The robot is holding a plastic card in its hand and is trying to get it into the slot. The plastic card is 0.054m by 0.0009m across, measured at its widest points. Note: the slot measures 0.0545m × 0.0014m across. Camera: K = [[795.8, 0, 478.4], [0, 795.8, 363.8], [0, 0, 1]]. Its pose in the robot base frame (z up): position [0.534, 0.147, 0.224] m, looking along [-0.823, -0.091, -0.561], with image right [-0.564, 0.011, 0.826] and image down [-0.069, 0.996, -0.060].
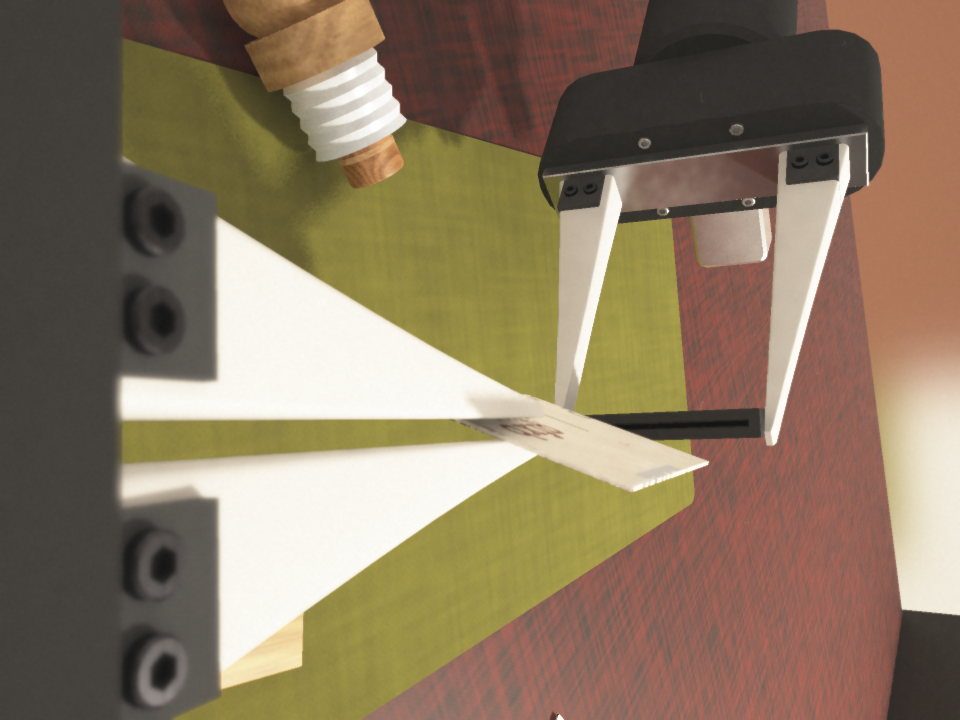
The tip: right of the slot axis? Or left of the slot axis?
left

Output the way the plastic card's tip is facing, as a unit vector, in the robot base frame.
[-0.98, -0.02, -0.17]

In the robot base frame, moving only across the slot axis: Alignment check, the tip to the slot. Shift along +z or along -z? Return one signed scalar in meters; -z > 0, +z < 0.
-0.0071

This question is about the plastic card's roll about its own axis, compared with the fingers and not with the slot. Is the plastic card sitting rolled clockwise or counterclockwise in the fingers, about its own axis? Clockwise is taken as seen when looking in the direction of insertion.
clockwise

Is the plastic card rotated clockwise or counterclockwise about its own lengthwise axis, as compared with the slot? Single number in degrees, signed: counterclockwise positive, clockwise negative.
-22

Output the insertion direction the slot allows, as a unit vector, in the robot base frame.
[-0.98, -0.02, -0.17]
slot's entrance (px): (647, 426)
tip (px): (613, 427)
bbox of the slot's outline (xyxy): [560, 420, 743, 431]
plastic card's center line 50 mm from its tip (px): (555, 430)
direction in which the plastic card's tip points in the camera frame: [0.41, 0.06, 0.91]
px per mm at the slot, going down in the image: 3.5

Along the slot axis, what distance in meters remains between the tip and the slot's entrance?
Can't tell exactly when looking along the axis: roughly 0.0000 to 0.0180 m. A look from the side would help.
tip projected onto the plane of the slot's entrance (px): (623, 427)
